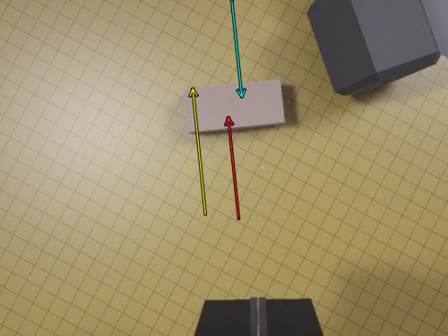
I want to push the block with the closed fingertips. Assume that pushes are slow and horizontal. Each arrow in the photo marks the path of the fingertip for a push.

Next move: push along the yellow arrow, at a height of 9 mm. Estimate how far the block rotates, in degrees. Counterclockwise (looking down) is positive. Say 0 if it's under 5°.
-60
